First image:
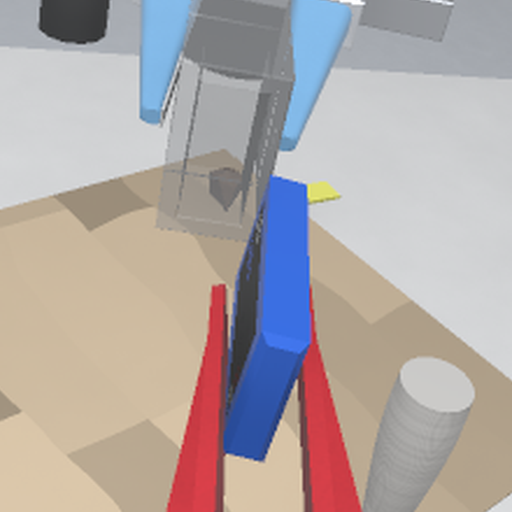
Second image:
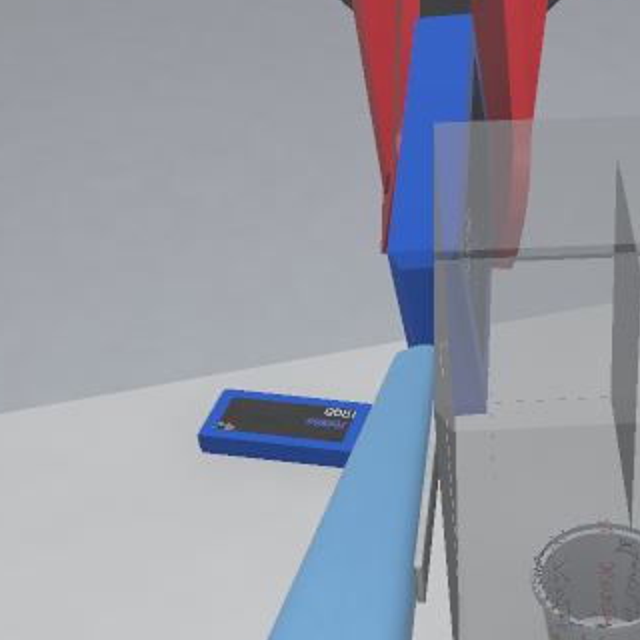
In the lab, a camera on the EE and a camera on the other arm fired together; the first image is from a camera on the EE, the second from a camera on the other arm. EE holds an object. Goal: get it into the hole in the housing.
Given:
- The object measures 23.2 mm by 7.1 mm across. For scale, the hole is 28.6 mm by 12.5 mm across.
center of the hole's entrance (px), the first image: (221, 158)
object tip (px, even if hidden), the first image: (270, 228)
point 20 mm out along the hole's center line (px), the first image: (218, 218)
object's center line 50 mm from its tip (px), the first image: (262, 403)
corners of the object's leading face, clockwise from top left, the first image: (275, 179), (298, 185), (266, 276), (244, 270)
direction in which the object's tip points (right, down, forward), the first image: [0.04, -0.48, 0.88]
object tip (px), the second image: (439, 345)
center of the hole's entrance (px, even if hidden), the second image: (549, 284)
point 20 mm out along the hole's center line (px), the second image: (537, 179)
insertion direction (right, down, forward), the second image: [0.07, 0.64, -0.77]
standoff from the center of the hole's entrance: 5 mm
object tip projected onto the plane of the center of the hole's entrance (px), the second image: (439, 374)
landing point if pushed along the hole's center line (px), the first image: (270, 214)

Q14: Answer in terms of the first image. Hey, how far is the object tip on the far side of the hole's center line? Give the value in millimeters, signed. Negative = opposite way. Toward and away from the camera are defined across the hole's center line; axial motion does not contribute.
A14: +12

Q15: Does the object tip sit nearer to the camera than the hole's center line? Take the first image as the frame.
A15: no

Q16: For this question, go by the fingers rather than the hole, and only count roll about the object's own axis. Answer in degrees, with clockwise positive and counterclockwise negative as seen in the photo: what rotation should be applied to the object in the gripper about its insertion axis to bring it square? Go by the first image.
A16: -17°

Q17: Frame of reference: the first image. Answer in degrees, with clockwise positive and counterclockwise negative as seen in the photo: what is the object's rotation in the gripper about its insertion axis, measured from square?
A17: +17°

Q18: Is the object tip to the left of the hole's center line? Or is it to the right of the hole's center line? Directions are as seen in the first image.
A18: right

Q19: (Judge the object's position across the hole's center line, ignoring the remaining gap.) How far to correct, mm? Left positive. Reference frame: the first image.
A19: 9 mm

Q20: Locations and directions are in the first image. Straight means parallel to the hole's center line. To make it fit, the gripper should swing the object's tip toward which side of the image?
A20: Left

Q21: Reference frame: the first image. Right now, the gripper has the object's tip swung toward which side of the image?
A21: Right

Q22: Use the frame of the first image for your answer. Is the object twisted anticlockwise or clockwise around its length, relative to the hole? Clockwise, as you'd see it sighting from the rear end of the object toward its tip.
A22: clockwise

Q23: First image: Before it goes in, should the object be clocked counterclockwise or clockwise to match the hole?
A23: counterclockwise

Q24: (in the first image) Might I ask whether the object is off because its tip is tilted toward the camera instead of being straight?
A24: No

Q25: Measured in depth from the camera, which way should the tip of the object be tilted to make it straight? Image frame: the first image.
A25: Toward the camera

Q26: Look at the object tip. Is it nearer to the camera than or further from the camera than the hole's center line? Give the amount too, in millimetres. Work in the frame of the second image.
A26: further, 10 mm

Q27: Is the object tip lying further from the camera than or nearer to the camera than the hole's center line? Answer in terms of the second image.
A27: further
